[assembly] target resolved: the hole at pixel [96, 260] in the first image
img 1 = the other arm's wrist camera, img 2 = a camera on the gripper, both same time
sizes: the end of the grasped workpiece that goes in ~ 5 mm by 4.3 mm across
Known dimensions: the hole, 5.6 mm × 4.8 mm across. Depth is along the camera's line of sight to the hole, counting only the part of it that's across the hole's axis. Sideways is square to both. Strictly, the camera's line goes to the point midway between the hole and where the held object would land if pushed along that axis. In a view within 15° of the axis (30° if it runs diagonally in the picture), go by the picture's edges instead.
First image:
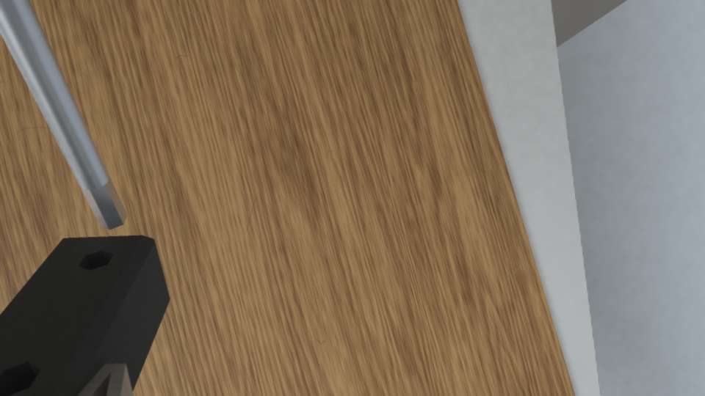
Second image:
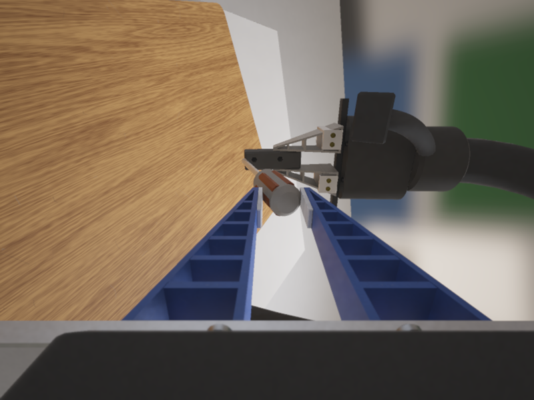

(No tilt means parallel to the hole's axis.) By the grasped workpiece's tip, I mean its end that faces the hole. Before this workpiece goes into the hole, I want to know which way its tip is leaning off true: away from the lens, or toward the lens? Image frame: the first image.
Away from the lens
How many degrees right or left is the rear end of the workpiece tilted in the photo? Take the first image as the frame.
6.4° left.
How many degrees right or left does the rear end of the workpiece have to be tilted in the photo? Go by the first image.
6.4° right.
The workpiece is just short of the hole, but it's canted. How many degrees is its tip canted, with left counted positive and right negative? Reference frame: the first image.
-6.4°
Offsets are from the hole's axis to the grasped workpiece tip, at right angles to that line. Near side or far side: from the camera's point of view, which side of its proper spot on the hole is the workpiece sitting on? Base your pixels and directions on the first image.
Far side
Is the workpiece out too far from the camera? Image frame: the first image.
Yes
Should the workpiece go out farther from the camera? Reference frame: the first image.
No
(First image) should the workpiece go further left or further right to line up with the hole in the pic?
further left
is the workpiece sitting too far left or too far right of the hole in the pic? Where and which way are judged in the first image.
too far right
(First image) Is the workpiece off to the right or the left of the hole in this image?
The right
